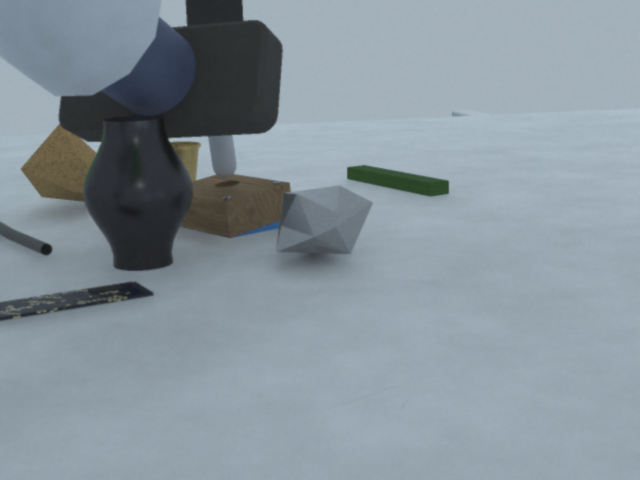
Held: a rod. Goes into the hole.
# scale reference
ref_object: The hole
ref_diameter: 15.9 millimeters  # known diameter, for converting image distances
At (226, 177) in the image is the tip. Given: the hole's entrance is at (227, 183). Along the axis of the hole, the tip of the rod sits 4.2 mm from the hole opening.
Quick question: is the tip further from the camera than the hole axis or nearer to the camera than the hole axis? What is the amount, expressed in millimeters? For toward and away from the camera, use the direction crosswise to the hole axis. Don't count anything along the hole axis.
Can't tell exactly from this view: probably between 8.0 mm nearer and 5.0 mm further. I'd look again from closer, or from another side.
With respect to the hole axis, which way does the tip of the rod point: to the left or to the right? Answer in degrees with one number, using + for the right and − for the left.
0
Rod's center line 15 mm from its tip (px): (222, 153)
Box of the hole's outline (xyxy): [214, 180, 239, 187]
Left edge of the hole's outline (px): (214, 185)
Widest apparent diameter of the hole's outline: 26 px
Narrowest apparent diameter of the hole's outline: 6 px
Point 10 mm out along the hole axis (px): (224, 168)
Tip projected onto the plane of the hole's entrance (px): (227, 183)
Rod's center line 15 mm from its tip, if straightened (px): (222, 153)
